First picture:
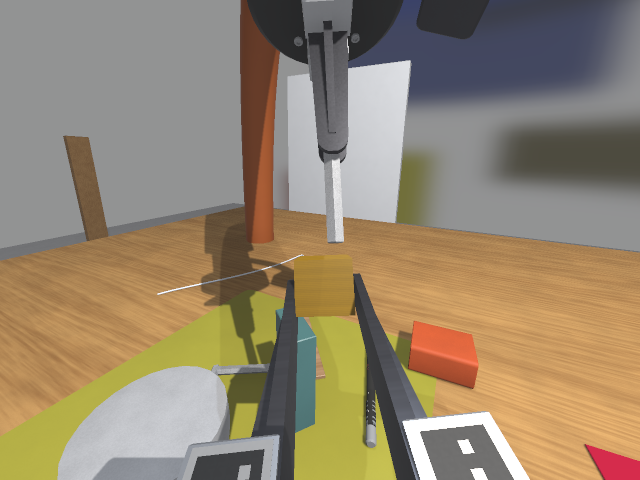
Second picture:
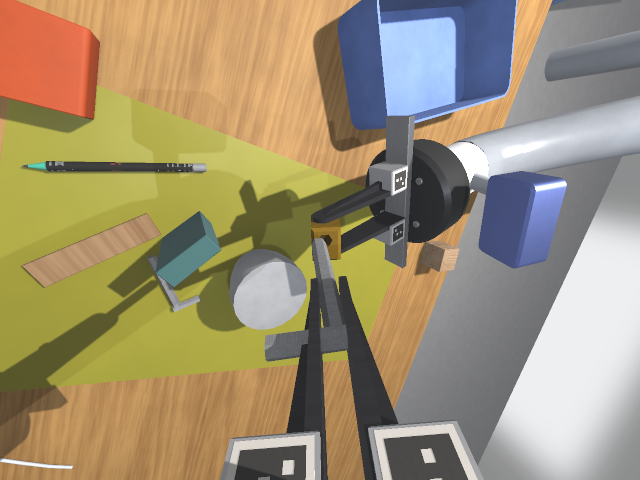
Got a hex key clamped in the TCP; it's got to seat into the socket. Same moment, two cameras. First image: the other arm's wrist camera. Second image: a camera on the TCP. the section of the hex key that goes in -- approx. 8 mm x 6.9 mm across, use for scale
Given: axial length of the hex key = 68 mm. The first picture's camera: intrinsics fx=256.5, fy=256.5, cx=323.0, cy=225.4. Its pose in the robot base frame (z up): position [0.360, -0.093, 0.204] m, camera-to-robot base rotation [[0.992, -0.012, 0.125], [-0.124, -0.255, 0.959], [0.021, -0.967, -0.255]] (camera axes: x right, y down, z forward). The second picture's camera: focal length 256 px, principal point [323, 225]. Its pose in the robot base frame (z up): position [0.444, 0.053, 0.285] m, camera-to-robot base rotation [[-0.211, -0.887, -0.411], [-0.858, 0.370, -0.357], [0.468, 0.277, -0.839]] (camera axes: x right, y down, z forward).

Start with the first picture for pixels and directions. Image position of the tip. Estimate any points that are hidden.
[335, 243]

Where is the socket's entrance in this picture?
[332, 256]

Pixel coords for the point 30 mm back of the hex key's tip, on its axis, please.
[332, 174]

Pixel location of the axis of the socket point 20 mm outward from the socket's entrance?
[330, 208]

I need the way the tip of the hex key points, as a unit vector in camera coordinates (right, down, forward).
[0.04, 0.99, -0.12]

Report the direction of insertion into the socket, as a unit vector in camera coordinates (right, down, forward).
[0.04, 0.98, -0.20]

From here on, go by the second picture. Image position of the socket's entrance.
[325, 240]

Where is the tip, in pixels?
[318, 243]

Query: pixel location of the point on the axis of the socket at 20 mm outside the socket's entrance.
[327, 259]

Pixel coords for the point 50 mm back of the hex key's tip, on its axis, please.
[331, 307]

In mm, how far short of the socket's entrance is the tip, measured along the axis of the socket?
5.9 mm

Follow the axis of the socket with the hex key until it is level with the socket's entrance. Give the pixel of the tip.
[318, 238]

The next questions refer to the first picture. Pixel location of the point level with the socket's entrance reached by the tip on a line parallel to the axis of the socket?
[336, 257]

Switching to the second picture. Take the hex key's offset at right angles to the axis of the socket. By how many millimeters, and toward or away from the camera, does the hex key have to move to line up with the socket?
1.5 mm away from the camera.

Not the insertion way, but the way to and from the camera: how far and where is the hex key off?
1.5 mm too close to the camera

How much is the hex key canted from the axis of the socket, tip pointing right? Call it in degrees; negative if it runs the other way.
-4.2

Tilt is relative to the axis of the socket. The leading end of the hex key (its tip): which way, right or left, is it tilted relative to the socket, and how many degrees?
Left, 4.2°
